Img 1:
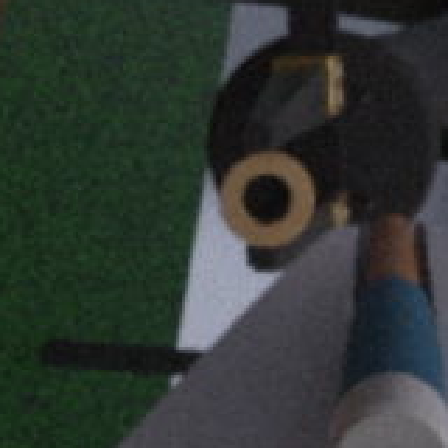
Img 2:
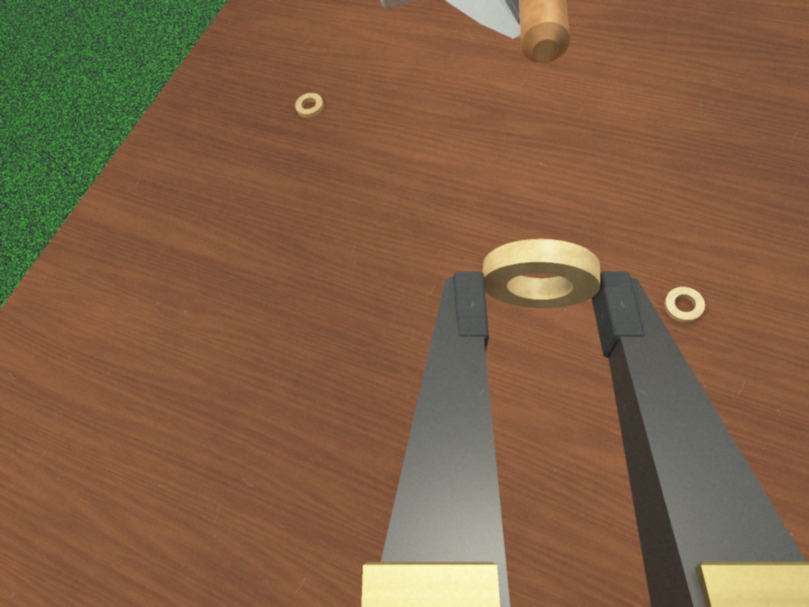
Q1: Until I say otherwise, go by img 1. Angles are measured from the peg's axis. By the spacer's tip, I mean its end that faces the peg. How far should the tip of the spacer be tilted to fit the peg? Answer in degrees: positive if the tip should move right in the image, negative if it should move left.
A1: -7°

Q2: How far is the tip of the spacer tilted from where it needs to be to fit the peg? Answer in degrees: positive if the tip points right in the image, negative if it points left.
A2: +7°

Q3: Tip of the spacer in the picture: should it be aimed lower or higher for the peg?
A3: lower

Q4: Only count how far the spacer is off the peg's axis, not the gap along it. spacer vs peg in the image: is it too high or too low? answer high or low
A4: high

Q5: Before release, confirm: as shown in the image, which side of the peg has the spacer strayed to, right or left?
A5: Left

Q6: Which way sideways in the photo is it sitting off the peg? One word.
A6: left
